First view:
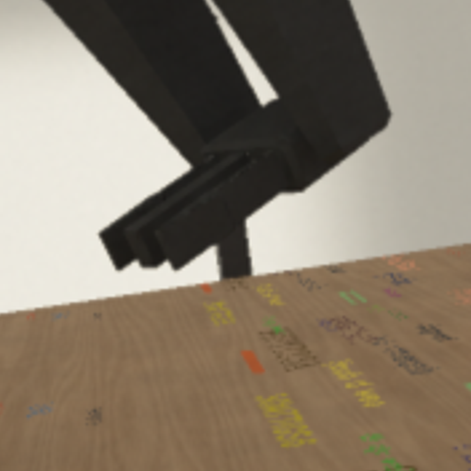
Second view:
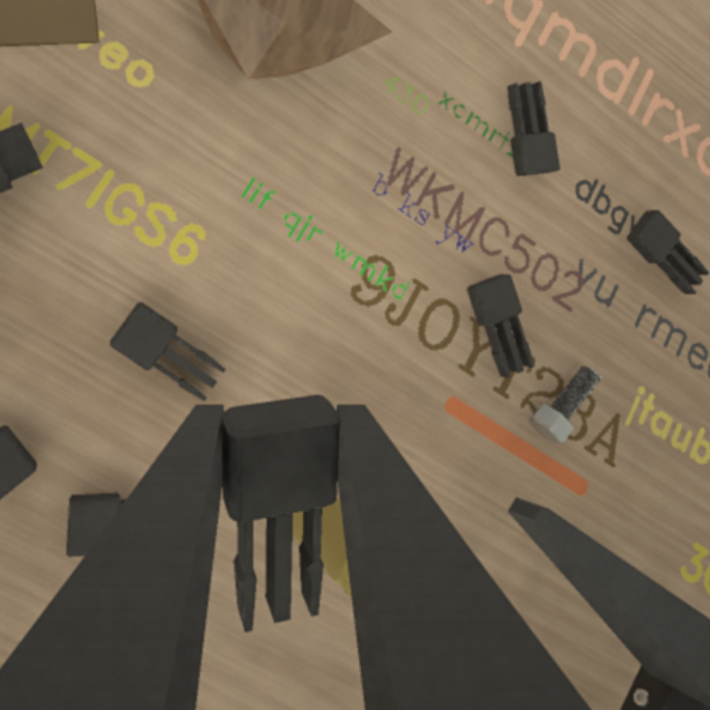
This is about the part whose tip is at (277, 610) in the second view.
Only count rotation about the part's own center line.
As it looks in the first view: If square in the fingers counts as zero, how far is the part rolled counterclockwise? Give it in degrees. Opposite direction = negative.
-16.6

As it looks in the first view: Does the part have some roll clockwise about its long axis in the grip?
Yes

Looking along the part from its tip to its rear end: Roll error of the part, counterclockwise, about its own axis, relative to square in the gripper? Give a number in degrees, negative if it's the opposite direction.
-16.6
